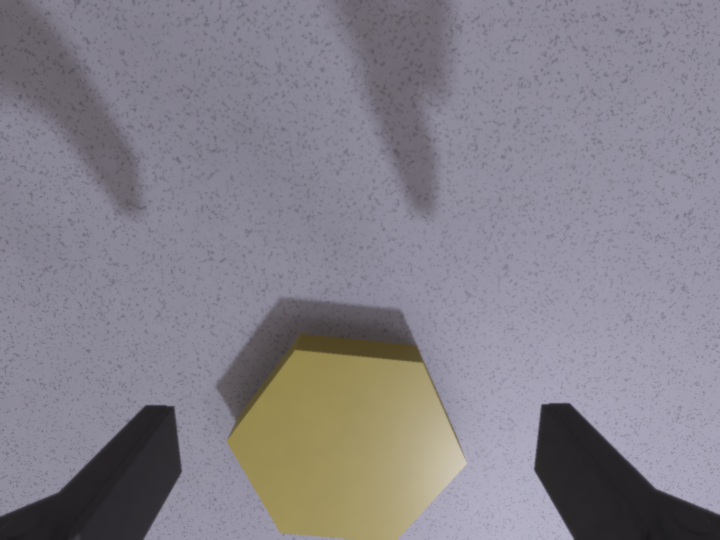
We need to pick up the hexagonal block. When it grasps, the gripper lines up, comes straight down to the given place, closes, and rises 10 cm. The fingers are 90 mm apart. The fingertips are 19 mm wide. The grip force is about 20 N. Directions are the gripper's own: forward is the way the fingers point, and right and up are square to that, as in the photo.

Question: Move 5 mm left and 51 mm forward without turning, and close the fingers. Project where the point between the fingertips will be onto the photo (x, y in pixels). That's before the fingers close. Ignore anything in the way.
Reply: (344, 351)

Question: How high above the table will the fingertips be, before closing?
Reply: 7 mm

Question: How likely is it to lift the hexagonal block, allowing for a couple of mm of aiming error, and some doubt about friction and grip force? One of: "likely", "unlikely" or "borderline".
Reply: borderline

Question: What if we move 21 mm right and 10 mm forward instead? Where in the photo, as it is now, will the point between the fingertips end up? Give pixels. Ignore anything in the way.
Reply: (435, 414)

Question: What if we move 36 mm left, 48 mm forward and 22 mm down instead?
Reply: (259, 412)

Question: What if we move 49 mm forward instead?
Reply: (358, 353)

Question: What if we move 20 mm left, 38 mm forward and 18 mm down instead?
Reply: (300, 415)
